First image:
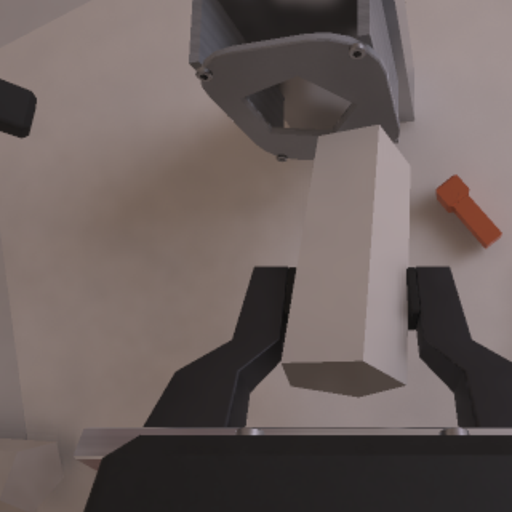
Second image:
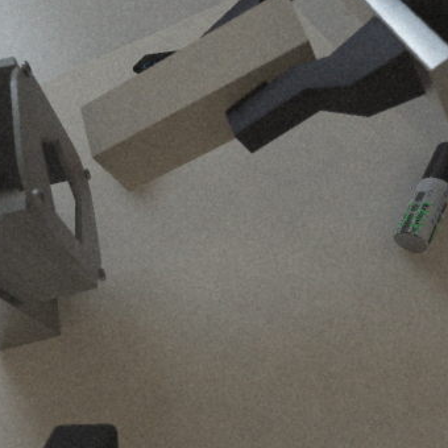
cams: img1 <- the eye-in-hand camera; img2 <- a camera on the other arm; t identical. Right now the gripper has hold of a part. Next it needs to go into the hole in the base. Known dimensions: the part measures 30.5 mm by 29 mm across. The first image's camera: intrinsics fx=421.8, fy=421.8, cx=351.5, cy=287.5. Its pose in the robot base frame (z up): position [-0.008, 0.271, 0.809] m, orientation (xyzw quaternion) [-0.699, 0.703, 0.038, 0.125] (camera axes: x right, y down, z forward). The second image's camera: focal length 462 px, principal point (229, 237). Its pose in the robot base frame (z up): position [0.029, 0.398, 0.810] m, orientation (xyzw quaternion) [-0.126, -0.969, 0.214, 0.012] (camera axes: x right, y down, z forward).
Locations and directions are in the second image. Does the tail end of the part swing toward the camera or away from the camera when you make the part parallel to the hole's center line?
away

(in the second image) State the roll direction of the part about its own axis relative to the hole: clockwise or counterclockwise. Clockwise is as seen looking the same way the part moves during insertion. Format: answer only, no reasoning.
clockwise

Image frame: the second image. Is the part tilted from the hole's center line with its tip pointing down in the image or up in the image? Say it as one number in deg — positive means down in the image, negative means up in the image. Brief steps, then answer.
Tip at (110, 148)
50 mm back along its center line: (243, 76)
If it were straight, that would be at (254, 115)
The difference has a component of 37.3 px up in the image
At about 3.19 px/mm, that's 37.3 / 3.19 = 11.7 mm
Its tail end leans asin(11.7 / 50) = 14° that way, so its tip points down in the image
Final answer: 14

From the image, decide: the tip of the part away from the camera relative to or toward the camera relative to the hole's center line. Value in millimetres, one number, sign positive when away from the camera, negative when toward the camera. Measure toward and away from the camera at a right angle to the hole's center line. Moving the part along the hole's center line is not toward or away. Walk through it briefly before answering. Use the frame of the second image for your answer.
The second image: tip at (110, 148), hole at (64, 187)
The first image: tip at (360, 162), hole at (300, 112)
Let g be the gap along the axis, d the offset away from the second image's camera, and s the offset downward in the second image
s ≈ -8.5 mm
In the second image it looks 17.6 mm out along the axis: 0.97 g + 0.23 d + 0.01 s = 17.6
In the first image it looks 19.4 mm across the axis (right is positive): 0.84 d - 0.54 s = 19.4
Solving: g = 14.1 mm, d = 17.6 mm
Final answer: 17.6
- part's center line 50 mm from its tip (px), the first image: (347, 301)
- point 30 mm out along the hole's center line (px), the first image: (297, 205)
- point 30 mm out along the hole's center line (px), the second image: (162, 164)
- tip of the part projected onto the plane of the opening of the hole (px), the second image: (69, 157)
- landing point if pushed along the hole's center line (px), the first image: (360, 120)
